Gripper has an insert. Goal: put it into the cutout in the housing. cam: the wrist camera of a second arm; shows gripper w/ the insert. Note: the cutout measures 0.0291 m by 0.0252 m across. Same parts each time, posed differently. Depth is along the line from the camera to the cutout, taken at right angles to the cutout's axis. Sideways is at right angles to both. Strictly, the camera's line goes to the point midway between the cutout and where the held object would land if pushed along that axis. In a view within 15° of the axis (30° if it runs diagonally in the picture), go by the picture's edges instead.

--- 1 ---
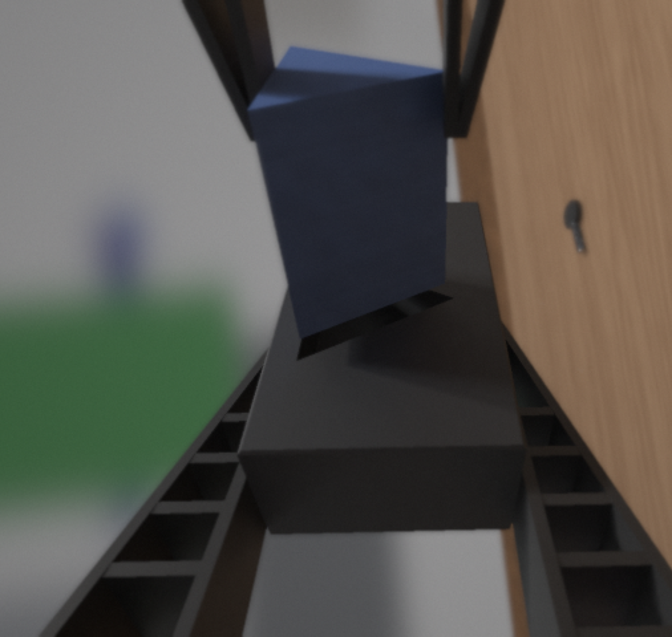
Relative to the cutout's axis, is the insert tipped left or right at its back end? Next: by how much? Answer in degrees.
0°
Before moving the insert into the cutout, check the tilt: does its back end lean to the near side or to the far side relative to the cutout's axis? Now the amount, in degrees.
0°
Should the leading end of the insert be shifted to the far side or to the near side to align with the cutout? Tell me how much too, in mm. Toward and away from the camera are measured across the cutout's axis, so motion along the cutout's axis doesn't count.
0 mm

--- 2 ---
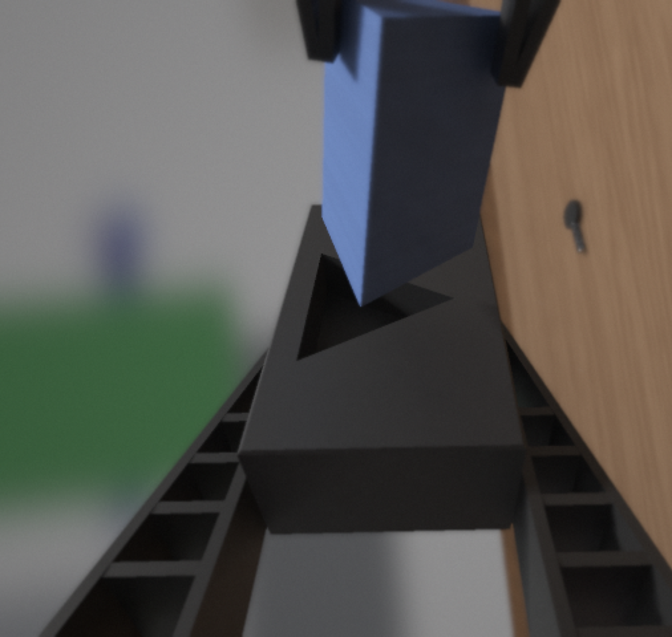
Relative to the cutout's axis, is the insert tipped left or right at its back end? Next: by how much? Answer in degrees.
Right, 8°
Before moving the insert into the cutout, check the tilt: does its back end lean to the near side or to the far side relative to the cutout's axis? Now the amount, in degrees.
Far side, 3°
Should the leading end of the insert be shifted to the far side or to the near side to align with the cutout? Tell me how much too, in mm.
Far side, 3 mm

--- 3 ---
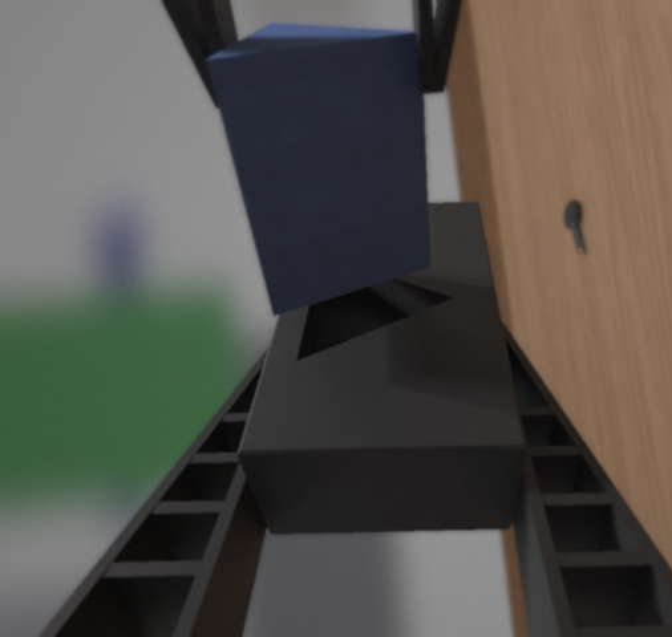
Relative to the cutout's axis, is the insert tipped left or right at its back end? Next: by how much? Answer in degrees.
Left, 1°
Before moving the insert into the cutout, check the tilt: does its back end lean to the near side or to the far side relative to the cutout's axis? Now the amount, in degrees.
Far side, 5°

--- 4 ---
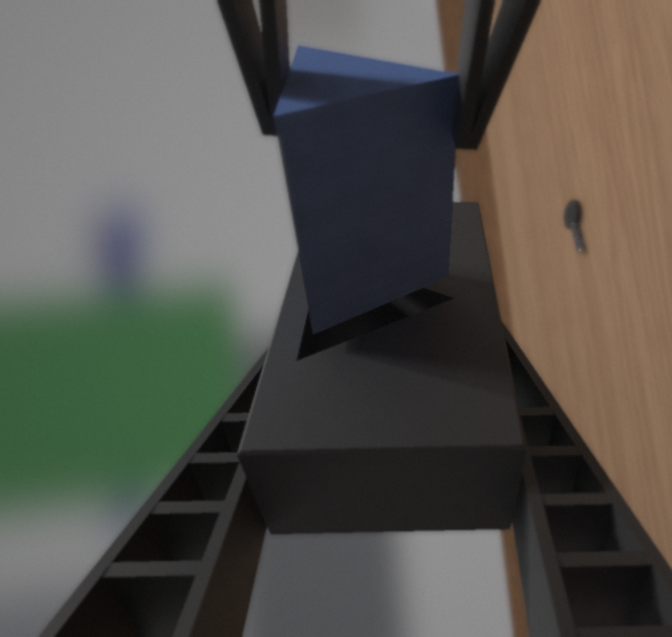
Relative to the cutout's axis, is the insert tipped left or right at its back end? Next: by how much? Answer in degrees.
Right, 1°
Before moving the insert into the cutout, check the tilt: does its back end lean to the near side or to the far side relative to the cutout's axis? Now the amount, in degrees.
Near side, 2°
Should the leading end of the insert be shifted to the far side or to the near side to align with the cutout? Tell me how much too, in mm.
Near side, 2 mm

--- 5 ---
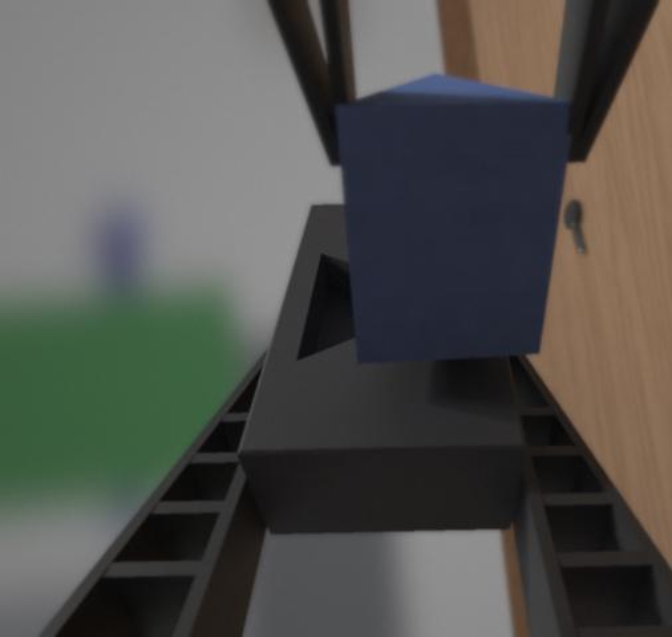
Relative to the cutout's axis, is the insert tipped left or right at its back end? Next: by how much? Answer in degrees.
Right, 1°
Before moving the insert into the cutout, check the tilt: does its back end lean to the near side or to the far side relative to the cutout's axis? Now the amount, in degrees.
Far side, 9°
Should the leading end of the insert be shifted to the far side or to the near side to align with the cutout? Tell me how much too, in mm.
Far side, 12 mm

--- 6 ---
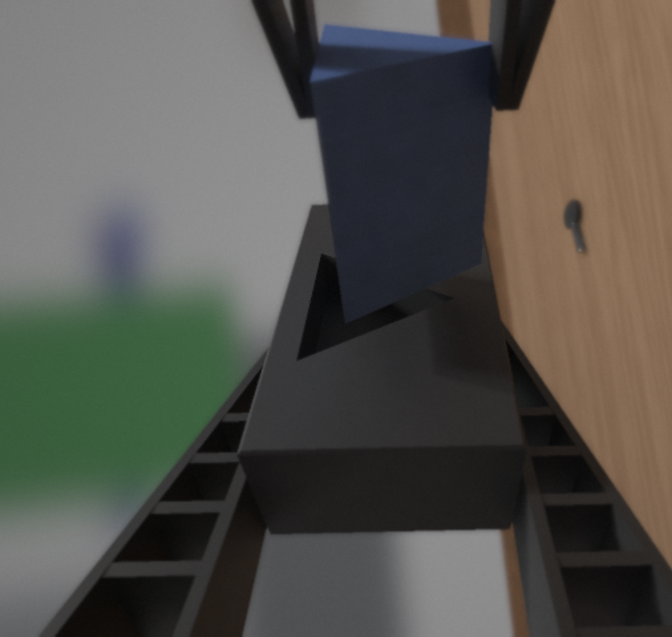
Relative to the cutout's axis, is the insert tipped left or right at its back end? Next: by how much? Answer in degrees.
0°
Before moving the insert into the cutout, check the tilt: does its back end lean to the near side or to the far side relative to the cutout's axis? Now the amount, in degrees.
0°
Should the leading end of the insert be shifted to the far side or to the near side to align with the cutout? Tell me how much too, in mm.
0 mm

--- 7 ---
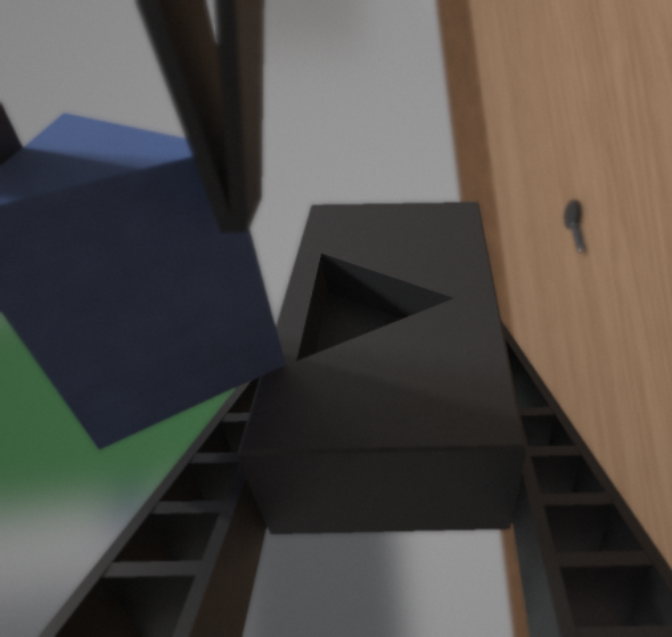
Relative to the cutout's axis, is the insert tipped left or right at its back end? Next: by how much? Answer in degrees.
0°
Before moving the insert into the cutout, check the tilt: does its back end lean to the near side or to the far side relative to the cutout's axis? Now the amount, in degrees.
0°
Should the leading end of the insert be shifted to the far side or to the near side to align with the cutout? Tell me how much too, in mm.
Far side, 7 mm

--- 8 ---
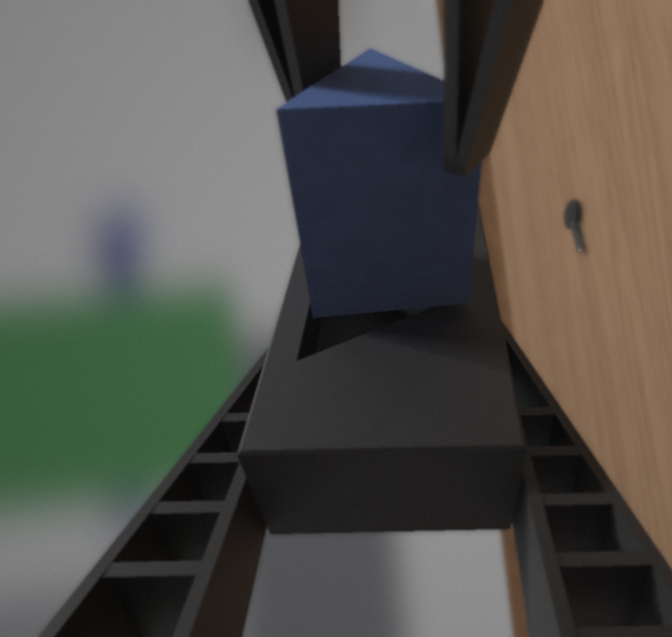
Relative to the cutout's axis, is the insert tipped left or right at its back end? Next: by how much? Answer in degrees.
Right, 1°
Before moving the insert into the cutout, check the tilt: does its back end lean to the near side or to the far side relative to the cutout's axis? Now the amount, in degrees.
Near side, 2°
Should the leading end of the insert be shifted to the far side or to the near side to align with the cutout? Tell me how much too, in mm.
Near side, 3 mm
